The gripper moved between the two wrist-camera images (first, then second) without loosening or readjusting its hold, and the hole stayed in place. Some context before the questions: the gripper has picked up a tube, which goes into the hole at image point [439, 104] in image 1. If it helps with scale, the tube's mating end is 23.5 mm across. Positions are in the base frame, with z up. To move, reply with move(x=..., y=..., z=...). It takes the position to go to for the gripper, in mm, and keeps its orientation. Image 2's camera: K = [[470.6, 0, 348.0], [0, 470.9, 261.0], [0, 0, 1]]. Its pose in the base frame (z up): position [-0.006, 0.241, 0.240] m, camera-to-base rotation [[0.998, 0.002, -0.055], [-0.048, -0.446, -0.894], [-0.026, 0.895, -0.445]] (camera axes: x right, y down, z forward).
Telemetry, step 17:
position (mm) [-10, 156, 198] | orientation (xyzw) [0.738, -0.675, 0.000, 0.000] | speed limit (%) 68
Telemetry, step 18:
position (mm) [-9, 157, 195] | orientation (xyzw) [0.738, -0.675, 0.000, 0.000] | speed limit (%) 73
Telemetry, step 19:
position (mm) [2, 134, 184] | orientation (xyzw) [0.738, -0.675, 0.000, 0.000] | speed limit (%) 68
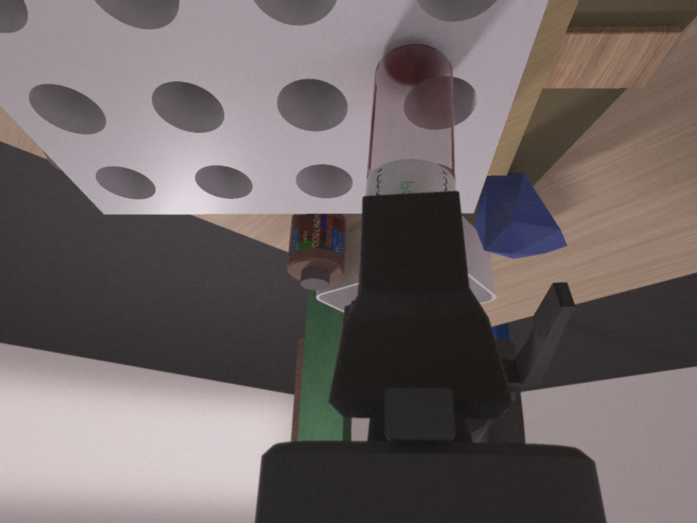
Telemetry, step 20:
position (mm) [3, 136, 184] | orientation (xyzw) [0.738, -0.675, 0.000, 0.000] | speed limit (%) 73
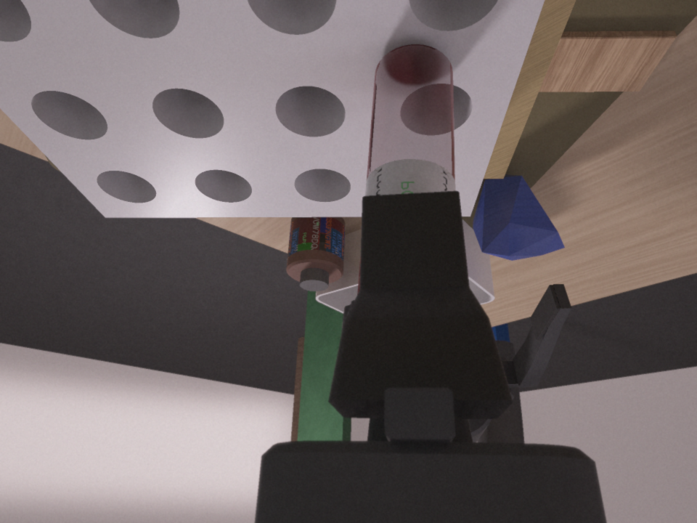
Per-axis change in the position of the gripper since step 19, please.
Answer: [1, 2, 0]
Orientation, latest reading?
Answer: [0.738, -0.675, 0.000, 0.000]
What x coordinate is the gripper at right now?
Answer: 3
